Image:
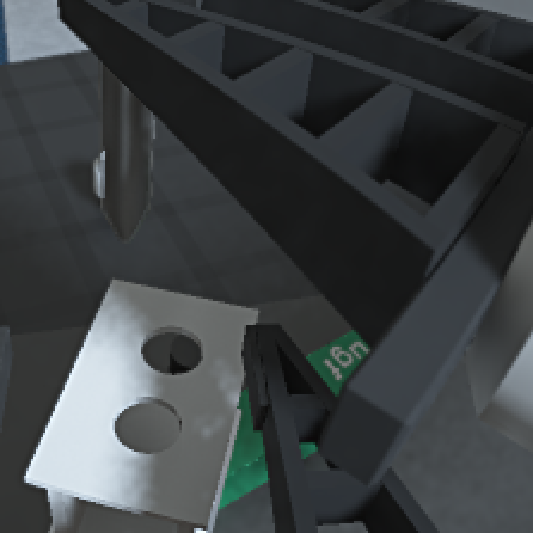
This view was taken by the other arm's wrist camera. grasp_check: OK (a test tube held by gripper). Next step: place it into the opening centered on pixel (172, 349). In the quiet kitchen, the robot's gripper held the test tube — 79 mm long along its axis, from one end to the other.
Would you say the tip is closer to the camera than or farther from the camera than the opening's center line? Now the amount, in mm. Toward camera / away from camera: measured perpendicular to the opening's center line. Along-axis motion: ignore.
27.1 mm farther
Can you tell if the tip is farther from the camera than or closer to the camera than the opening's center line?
Farther
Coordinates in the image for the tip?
[125, 240]
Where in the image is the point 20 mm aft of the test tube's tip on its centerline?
[126, 165]
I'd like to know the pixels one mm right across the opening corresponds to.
5.1
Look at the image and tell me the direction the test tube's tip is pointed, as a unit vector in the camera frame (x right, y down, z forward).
[0.00, 0.72, 0.69]
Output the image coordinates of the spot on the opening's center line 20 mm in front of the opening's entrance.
[179, 276]
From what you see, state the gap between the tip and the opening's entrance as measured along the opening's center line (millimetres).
4.0
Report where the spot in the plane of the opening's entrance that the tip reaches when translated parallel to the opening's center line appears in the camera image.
[125, 253]
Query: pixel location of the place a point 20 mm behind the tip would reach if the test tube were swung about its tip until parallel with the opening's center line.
[126, 165]
